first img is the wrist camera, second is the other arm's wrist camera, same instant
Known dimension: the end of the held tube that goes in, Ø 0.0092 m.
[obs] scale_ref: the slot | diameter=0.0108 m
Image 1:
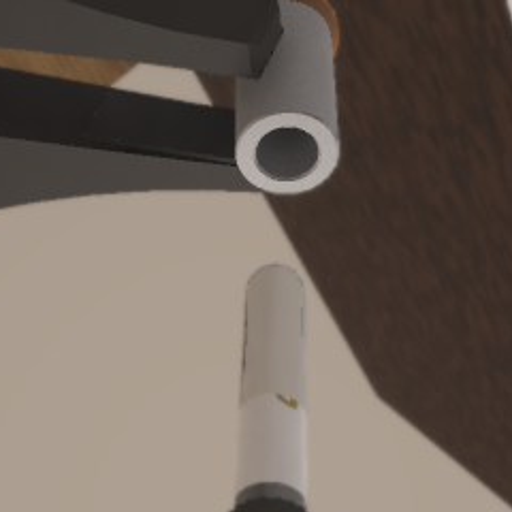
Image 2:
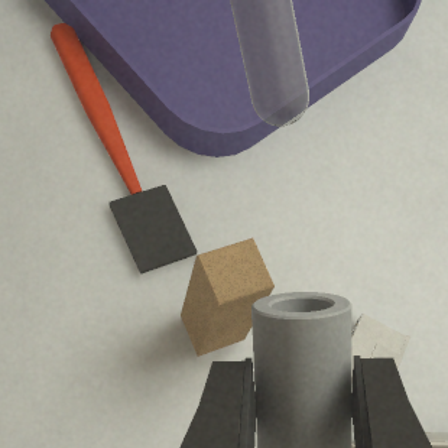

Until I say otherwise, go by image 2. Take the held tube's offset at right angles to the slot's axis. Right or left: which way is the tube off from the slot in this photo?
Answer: It's off to the left.
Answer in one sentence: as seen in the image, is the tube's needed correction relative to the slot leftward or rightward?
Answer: Its needed correction is rightward.
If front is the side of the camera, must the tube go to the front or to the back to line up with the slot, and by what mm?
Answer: To the back, 2.4 mm.
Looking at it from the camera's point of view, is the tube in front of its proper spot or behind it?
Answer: front
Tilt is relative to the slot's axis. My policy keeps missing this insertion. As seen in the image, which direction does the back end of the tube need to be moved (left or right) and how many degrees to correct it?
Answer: Right, 10 degrees
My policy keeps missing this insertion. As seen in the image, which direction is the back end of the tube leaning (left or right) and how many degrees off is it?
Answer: Left, 10 degrees
